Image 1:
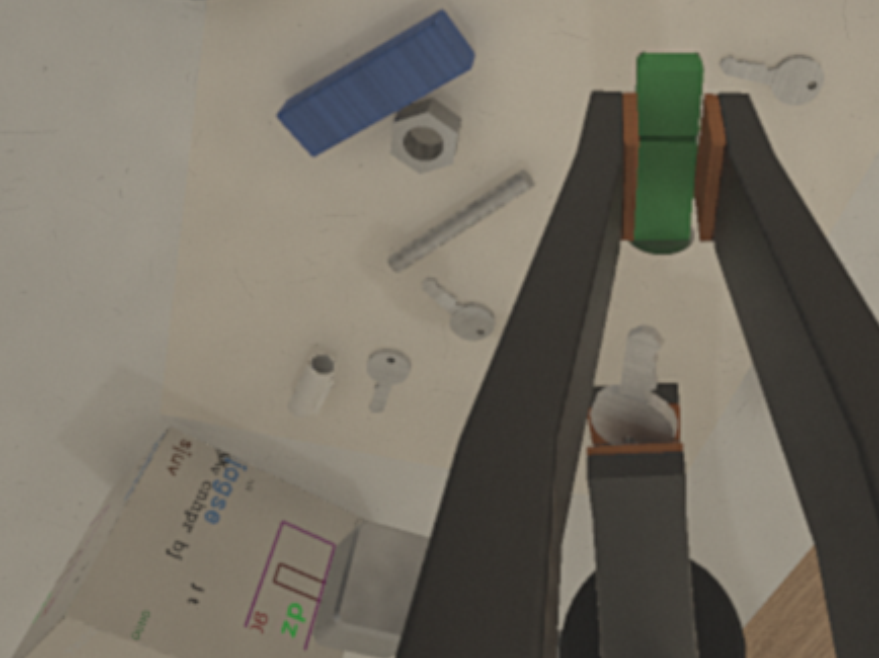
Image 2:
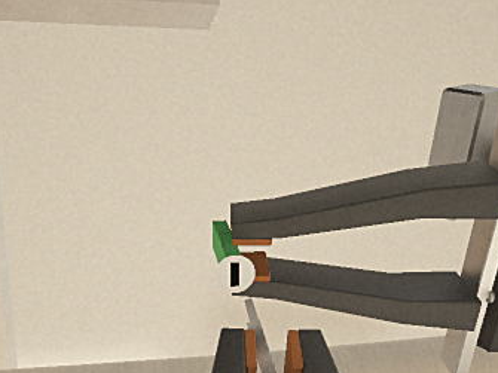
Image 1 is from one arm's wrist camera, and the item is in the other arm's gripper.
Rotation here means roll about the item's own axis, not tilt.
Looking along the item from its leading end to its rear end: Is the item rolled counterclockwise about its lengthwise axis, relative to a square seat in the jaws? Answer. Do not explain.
No
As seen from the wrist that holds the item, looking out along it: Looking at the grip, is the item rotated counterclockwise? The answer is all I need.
Yes
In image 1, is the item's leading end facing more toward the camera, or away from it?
Toward
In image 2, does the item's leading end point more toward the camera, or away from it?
Away
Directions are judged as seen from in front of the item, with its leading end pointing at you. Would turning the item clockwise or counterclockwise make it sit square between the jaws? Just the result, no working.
Counterclockwise
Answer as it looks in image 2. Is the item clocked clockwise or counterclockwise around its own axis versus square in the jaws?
Counterclockwise
